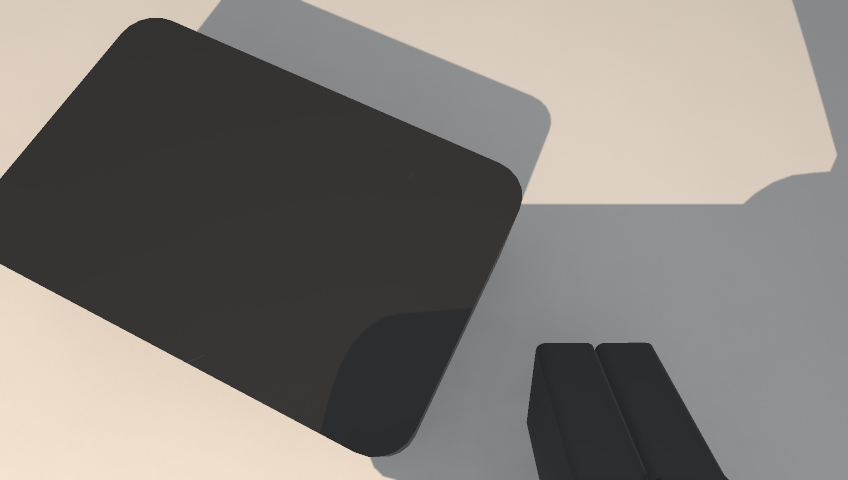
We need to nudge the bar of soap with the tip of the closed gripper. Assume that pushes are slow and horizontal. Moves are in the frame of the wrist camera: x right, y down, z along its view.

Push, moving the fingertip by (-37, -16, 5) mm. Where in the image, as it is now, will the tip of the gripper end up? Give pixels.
(384, 293)

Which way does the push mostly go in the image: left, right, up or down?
left

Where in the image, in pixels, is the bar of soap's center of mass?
(267, 232)

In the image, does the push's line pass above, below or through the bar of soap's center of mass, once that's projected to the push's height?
Through it

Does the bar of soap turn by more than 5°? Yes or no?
No

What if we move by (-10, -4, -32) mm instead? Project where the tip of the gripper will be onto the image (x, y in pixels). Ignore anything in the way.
(581, 420)
